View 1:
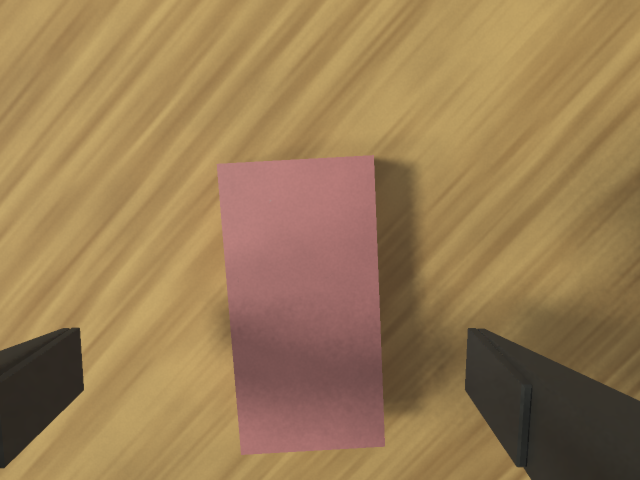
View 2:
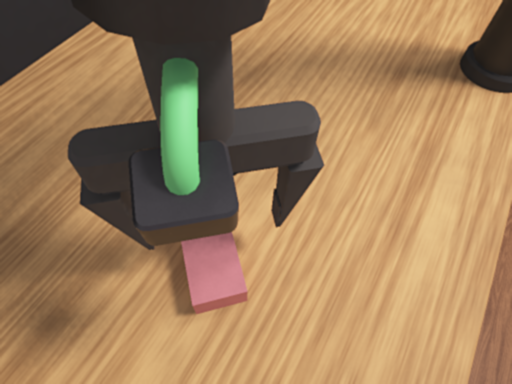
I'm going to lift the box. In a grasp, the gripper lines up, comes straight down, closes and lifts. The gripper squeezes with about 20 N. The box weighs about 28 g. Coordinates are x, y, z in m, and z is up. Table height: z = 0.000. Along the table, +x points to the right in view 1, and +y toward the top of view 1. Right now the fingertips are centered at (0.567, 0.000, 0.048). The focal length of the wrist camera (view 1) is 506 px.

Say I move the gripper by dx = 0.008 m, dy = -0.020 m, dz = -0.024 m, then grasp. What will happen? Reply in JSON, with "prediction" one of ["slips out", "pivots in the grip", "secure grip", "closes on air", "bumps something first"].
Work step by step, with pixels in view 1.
Open fingertips: (145, 390) and (464, 390)
Their height above the table: 0.024 m
Way in: clear.
The fingers overlap it by 0.004 m from their tips.
Width at the pads: 0.045 m
Once gripped, the pads press on it head-on.
Weight: about 28 g
Center of mass: (305, 299), 0.027 m horizontally from the middle of where it's gripped
The pads can hold that.
Answer: {"prediction": "secure grip"}

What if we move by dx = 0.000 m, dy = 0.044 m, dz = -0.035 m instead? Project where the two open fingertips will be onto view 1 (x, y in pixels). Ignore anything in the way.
(123, 185) and (438, 186)

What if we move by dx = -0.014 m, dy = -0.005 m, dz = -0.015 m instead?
(59, 357) and (402, 357)

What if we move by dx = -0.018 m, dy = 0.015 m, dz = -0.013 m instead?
(36, 289) and (392, 290)
